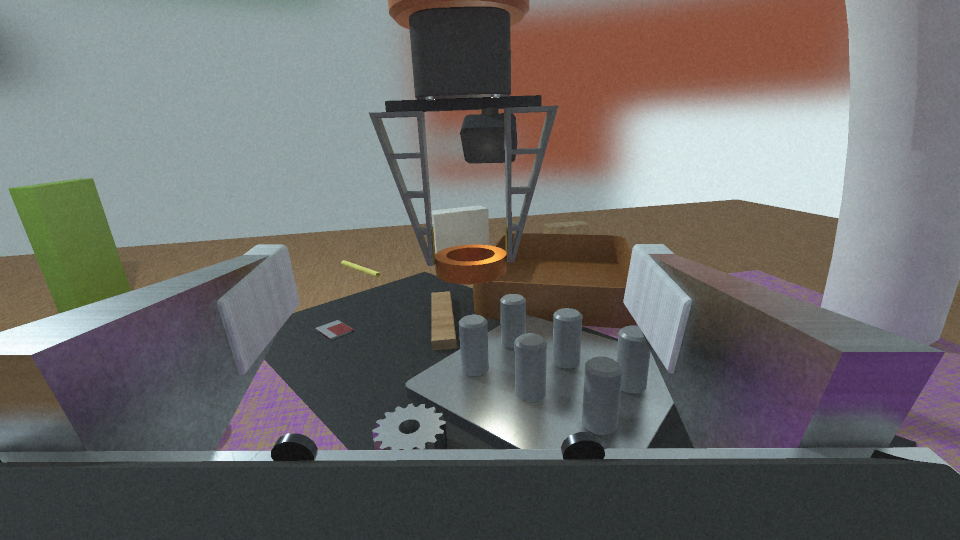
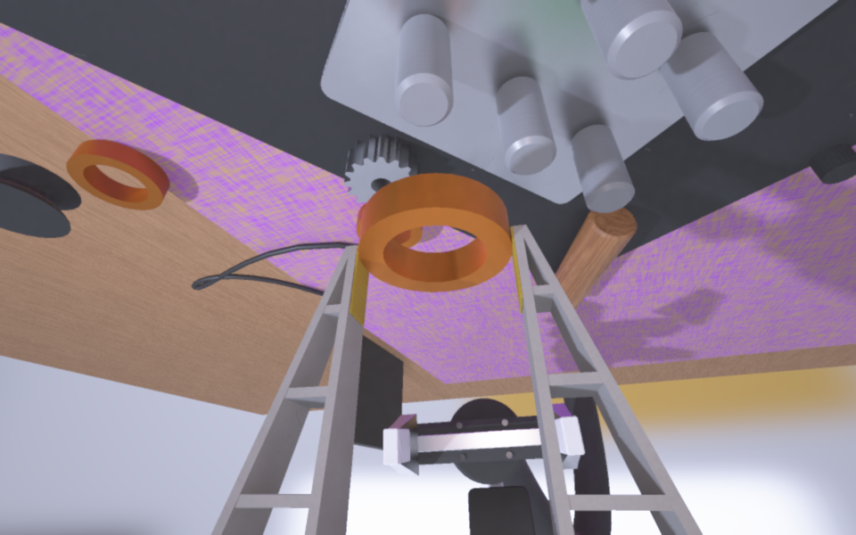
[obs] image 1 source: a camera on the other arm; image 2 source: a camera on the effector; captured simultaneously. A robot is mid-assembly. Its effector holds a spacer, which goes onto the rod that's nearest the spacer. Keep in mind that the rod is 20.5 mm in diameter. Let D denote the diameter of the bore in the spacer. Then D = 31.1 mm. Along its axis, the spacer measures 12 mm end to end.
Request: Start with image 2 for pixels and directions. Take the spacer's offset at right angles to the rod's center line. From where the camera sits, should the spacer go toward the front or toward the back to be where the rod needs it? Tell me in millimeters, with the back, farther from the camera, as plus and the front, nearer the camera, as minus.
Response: -14.0 mm

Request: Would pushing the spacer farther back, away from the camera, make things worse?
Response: Yes

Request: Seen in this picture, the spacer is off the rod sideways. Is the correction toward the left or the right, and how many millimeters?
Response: Toward the left, 3.4 mm
